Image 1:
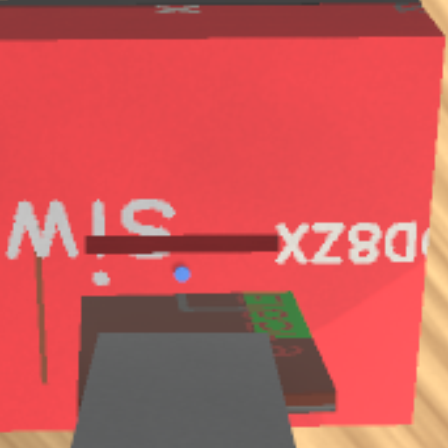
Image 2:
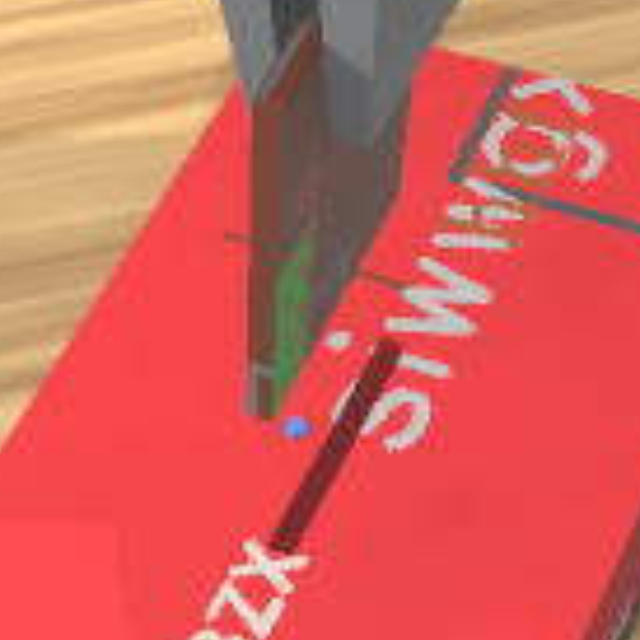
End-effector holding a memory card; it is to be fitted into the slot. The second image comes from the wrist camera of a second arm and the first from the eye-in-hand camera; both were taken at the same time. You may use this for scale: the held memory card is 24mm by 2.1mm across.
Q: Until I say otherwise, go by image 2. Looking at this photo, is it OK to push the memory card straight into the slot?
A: No. Tilt the memory card's rear end 7 deg left and 5 deg away from the camera, pivoting on its leading end. Then push it straight in.
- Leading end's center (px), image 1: [187, 302]
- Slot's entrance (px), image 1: [182, 244]
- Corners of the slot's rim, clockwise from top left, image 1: [84, 236], [279, 233], [278, 251], [85, 254]
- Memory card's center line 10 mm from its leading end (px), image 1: [192, 329]
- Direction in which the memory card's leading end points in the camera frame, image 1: [-0.06, -0.30, 0.95]
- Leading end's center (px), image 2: [324, 303]
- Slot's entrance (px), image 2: [338, 442]
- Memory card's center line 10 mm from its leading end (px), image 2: [331, 214]
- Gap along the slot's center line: 16.8 mm
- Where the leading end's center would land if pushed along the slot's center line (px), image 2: [340, 443]
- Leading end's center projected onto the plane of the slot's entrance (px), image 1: [182, 242]
